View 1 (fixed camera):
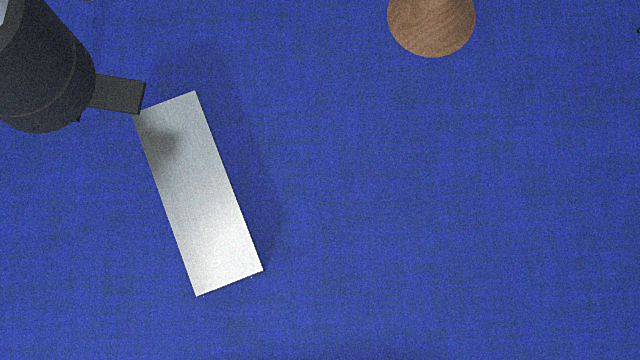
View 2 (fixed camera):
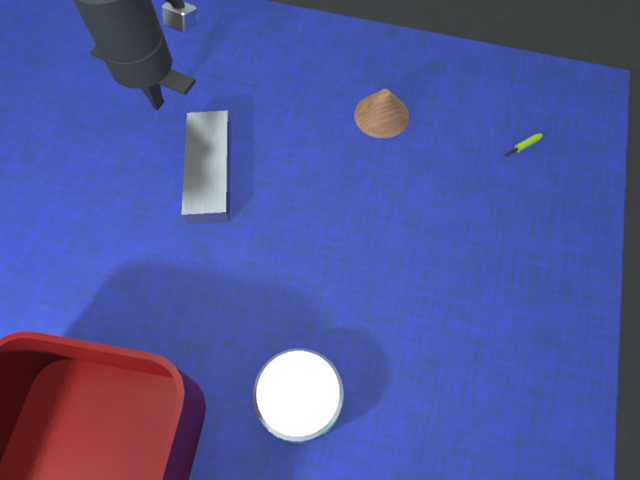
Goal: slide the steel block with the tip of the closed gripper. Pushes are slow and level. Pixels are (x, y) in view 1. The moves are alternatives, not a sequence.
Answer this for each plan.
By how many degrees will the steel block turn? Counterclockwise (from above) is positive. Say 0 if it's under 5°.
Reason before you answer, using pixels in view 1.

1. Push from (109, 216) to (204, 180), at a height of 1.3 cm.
Center of mass: (198, 193)
Looking along the push, its line passes 0.8 cm left of the center of mass.
Pushing on the left turns it clockwise.
Answer: -26

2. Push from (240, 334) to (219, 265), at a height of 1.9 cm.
Center of mass: (198, 193)
The line of the push goes through the center of mass.
That leaves almost no lever to turn it.
Answer: 0

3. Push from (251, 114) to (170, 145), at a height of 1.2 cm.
Center of mass: (198, 193)
Looking along the push, its line passes 4.2 cm right of the center of mass.
Pushing on the right turns it counterclockwise.
Answer: 26

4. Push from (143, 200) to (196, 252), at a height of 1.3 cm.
Center of mass: (198, 193)
Looking along the push, its line passes 3.1 cm right of the center of mass.
Pushing on the right turns it counterclockwise.
Answer: 11

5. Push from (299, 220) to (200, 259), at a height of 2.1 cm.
Center of mass: (198, 193)
Looking along the push, its line passes 4.7 cm left of the center of mass.
Pushing on the left turns it clockwise.
Answer: -27

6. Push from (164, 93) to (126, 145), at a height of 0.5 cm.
Center of mass: (198, 193)
Looking along the push, its line passes 6.8 cm right of the center of mass.
Pushing on the right turns it counterclockwise.
Answer: 22
